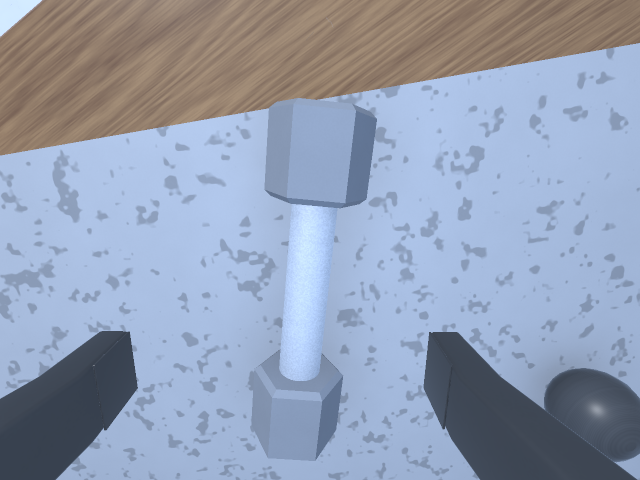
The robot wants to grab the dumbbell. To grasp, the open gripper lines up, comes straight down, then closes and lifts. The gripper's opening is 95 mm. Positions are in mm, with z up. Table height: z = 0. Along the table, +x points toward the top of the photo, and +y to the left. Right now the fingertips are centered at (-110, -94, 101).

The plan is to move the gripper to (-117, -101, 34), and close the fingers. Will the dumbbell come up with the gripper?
No

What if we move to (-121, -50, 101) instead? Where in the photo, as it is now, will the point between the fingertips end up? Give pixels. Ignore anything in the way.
(151, 391)

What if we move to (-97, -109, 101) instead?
(326, 325)

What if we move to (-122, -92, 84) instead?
(281, 362)

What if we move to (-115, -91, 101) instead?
(274, 375)
